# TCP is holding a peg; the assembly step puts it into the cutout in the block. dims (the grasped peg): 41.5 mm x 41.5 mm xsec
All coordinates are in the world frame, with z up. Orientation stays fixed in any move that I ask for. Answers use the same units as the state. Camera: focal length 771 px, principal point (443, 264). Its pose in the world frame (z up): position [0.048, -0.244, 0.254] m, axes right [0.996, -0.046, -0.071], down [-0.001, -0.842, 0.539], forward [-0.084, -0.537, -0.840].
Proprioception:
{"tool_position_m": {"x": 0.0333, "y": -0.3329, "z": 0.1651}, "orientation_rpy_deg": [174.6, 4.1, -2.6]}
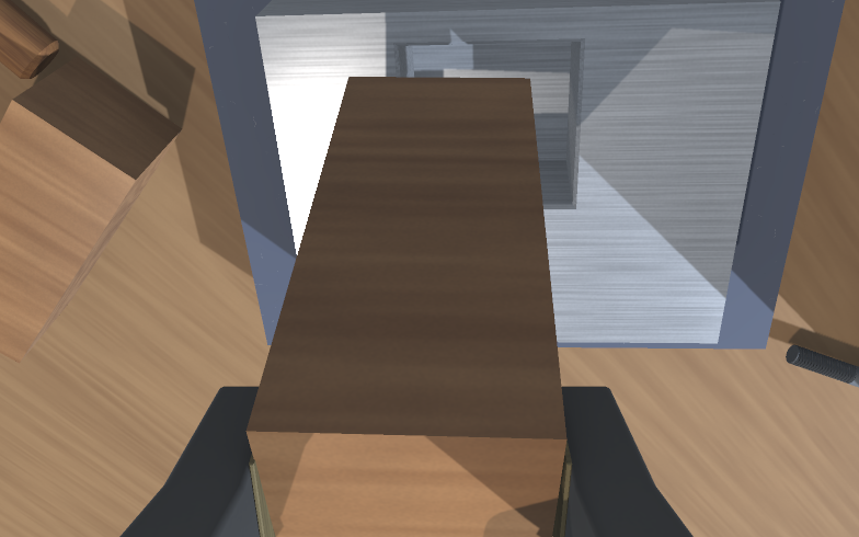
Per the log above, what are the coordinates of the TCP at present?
{"x": 0.0333, "y": -0.3329, "z": 0.1651}
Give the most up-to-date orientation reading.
[174.6, 4.1, -2.6]
